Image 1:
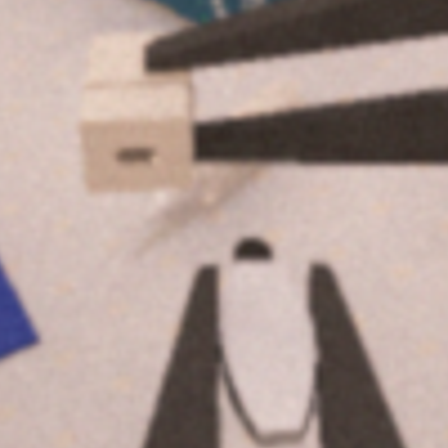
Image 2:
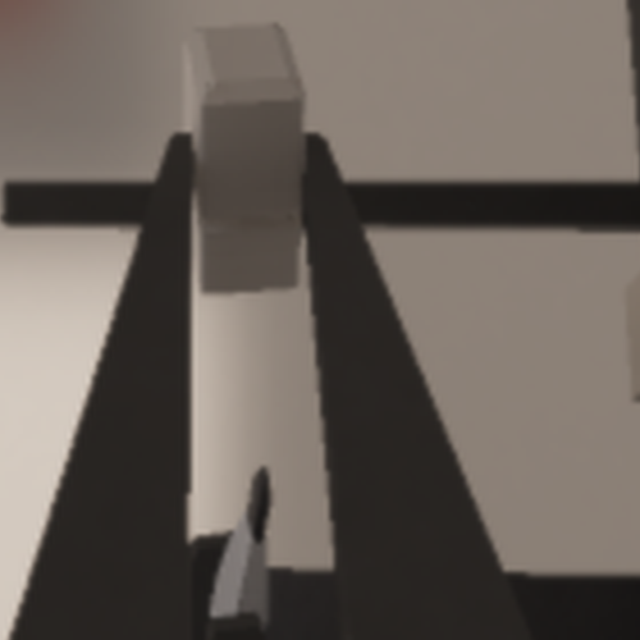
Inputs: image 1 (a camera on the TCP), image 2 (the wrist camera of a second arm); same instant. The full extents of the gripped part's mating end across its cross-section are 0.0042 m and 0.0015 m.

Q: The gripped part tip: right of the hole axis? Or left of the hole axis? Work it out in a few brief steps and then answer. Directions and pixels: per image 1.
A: Tip at (251, 240), hole at (136, 156)
Gap along the axis ≈ 17.6 mm
Pushed straight in, it lands at (248, 156)
Its miss has a component of 111.7 px right
Scale that way ≈ 8.46 px/mm
Offset = 111.7 / 8.46 = 13.2 mm
Answer: right
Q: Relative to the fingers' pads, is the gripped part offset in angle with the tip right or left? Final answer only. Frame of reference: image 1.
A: left
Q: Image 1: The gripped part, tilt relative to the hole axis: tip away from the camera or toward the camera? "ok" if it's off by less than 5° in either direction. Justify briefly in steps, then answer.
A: If it were straight, the gripped part would be seen about 34° from end-on
It's seen about 27° from end-on
Its back end leans 34 - 27 = 7° toward the camera, so its tip points away from the camera
Answer: away
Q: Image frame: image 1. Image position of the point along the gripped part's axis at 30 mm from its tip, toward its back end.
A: (272, 387)
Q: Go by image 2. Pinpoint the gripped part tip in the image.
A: (265, 473)
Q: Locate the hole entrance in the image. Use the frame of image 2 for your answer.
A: (241, 251)
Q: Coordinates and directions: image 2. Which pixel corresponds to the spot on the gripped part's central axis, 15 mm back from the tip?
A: (245, 583)
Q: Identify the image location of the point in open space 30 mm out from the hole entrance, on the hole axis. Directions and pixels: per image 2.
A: (238, 465)
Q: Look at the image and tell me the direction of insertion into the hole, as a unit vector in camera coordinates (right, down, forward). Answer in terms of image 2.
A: [0.01, -0.88, -0.47]
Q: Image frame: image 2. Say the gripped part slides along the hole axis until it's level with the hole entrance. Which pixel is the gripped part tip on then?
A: (268, 338)
